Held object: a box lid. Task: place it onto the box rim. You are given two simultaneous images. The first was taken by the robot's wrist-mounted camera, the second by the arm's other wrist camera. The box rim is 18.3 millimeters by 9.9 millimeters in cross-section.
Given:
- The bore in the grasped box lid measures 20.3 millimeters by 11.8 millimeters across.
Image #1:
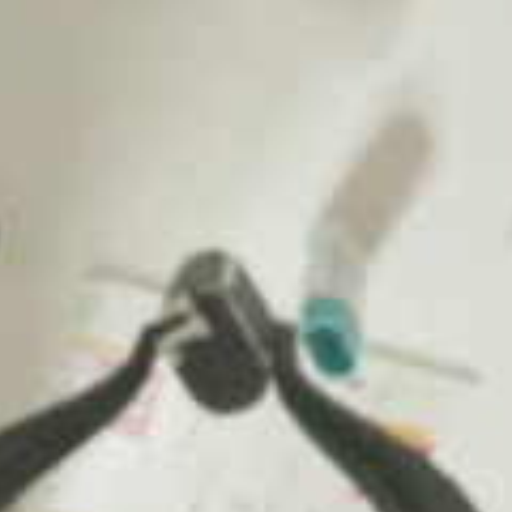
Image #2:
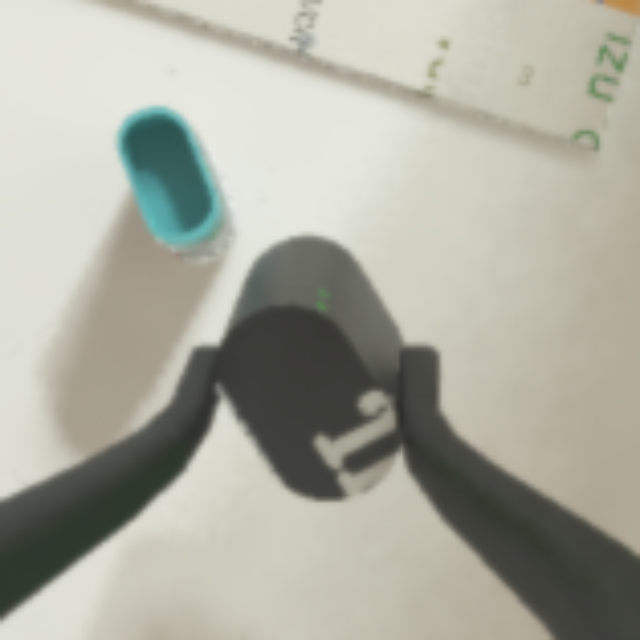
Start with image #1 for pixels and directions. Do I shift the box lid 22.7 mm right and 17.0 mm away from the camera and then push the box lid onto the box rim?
Not yet. Tilt the box lid's rear end 21 degrees away from the camera, pivoting on its leading end. Turn it 8 degrees clockwise, as seen from its rear end. Then make that move, and guide it straight on.

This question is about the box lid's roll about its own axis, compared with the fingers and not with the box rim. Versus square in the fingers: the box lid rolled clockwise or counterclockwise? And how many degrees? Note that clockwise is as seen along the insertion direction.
Counterclockwise, 29 degrees

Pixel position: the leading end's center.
(223, 304)

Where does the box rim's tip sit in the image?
(329, 352)

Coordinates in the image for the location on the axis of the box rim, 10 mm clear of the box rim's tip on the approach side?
(326, 384)

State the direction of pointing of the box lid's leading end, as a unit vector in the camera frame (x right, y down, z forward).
[0.00, -0.33, 0.94]

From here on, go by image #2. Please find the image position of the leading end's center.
(325, 323)

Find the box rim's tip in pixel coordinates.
(167, 174)

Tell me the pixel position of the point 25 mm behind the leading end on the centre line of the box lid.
(309, 400)

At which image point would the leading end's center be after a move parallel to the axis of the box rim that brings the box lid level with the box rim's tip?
(325, 324)

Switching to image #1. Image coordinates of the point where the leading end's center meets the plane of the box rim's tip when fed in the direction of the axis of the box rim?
(229, 276)

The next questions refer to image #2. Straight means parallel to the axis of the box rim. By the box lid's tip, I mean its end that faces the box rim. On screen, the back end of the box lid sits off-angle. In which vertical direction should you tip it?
Up

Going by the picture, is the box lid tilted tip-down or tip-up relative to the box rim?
tip-up
